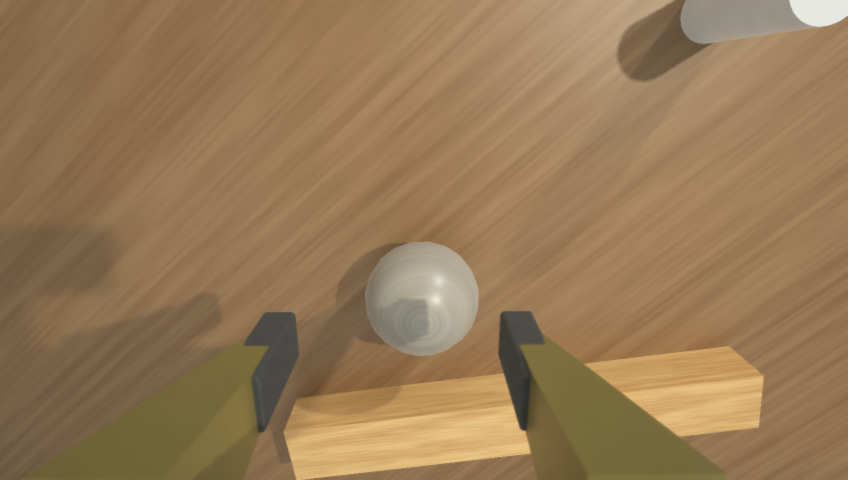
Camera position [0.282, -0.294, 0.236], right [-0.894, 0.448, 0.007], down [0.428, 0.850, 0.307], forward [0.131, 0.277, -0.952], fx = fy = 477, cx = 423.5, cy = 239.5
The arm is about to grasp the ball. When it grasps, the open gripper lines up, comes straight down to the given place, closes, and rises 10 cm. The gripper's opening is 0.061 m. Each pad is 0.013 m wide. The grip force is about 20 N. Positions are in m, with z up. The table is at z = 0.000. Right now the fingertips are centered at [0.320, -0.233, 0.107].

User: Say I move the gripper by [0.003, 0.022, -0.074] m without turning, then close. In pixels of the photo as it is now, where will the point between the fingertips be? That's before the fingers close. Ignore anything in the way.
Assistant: [422, 295]

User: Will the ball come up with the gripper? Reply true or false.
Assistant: true
